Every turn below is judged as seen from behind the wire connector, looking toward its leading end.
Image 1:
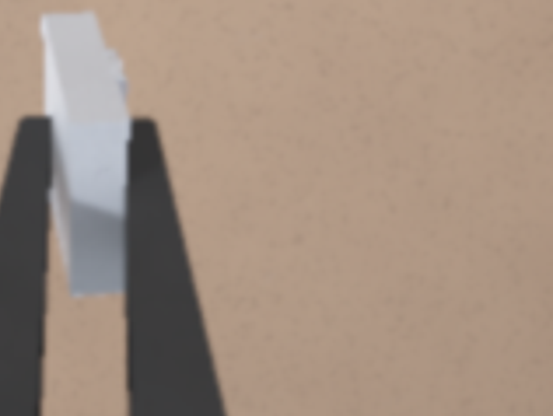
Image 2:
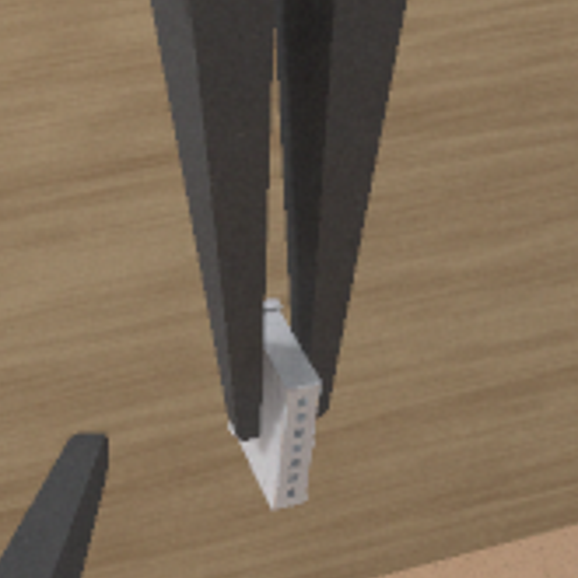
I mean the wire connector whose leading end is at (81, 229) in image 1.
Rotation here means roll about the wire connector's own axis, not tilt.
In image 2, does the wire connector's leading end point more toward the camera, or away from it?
toward
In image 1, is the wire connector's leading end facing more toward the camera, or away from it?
away
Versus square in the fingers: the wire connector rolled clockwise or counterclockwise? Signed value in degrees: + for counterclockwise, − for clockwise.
+8
